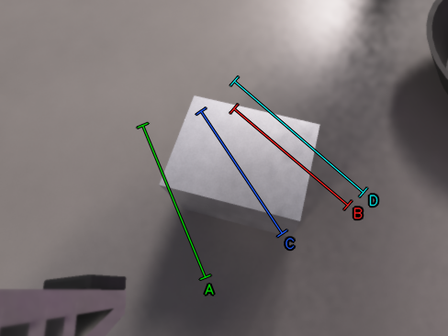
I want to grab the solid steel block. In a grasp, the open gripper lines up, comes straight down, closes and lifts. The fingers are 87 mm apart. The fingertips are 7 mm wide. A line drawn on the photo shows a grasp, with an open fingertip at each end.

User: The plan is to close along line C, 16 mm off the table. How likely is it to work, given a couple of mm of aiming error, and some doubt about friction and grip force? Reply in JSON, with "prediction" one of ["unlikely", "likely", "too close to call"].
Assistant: {"prediction": "unlikely"}
